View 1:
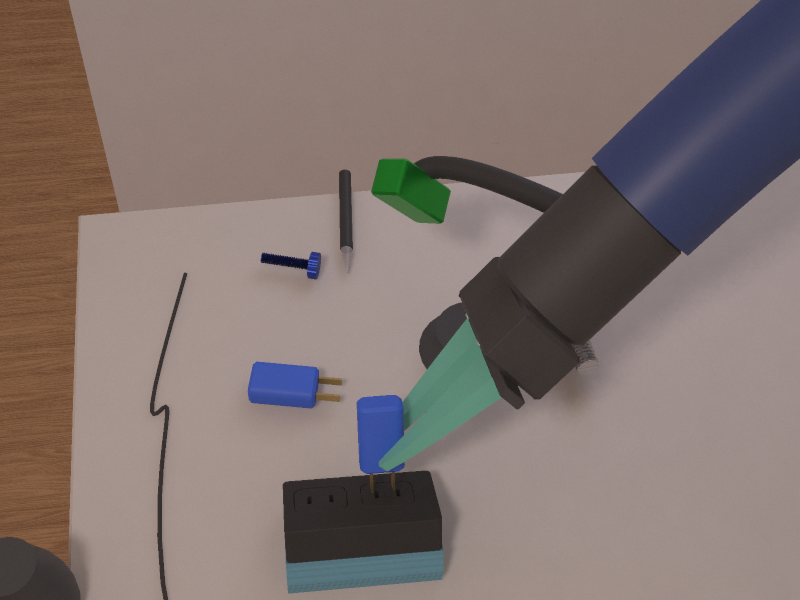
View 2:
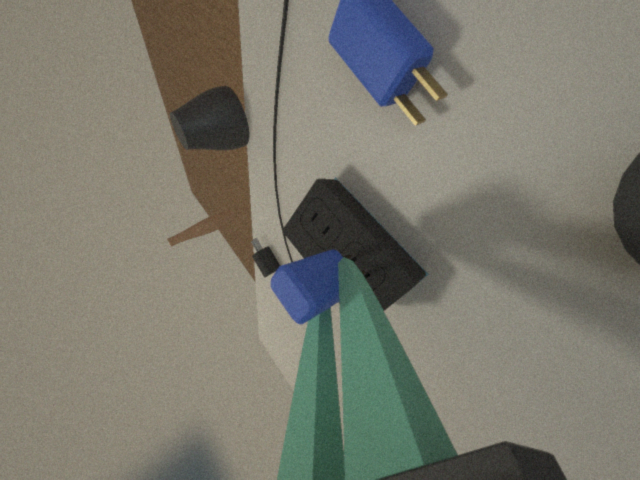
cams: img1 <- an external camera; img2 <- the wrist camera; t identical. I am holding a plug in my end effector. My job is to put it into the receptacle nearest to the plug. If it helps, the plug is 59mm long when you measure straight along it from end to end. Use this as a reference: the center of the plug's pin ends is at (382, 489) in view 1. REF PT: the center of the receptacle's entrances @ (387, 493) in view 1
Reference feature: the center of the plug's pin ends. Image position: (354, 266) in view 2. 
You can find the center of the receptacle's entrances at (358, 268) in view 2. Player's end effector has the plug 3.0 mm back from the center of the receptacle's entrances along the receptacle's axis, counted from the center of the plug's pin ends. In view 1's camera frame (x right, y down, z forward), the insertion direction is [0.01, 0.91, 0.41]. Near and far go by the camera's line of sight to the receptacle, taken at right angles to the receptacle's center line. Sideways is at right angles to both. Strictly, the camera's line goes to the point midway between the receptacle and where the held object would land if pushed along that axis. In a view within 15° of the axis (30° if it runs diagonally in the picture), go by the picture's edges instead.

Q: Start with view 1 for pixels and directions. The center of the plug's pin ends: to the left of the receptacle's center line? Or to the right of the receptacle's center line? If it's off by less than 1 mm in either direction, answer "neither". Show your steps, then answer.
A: Tip at (382, 489), receptacle at (387, 493)
Gap along the axis ≈ 3.0 mm
Pushed straight in, it lands at (382, 493)
Its miss has a component of 4.6 px to the left
Scale that way ≈ 1.71 px/mm
Offset = 4.6 / 1.71 = 2.7 mm
=> Left

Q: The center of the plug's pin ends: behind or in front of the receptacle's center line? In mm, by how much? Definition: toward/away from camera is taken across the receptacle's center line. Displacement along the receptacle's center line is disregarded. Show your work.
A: View 1: tip at (382, 489), receptacle at (387, 493)
View 2: tip at (354, 266), receptacle at (358, 268)
Let g be the gap along the axis, d the offset away from view 1's camera, and s the offset to the right in view 1
s ≈ -2.7 mm
In view 1 it looks 2.7 mm out along the axis: 0.83 g + 0.56 d = 2.7
In view 2 it looks 1.7 mm out along the axis: 0.52 g - 0.84 d - 0.15 s = 1.7
Solving: g = 3.0 mm, d = 0.3 mm
=> Behind, 0.3 mm

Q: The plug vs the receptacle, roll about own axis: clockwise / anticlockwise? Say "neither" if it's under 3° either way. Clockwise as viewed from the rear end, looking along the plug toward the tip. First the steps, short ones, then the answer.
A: Across its tip, its midline runs from (370, 490) to (394, 488)
Matched to the receptacle, that would run from (370, 490) to (394, 488)
So it's rolled about 0°
=> neither

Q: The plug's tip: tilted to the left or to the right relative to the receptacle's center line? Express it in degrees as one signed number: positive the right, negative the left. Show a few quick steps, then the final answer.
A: Tip at (382, 489)
50 mm back along its center line: (380, 415)
If it were straight, that would be at (380, 415)
The difference has a component of 0.7 px to the left
At about 1.77 px/mm, that's 0.7 / 1.77 = 0.4 mm
Its rear end leans asin(0.4 / 50) = 0° that way
=> 0

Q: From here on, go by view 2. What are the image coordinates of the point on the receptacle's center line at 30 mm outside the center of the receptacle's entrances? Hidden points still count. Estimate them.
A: (332, 282)

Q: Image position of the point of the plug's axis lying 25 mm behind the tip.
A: (331, 276)

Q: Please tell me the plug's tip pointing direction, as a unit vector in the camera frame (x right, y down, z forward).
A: [0.59, -0.14, 0.80]

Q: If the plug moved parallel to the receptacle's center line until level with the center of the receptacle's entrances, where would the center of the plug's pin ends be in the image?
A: (356, 265)

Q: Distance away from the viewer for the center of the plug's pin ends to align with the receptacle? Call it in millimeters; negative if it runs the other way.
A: -0.2
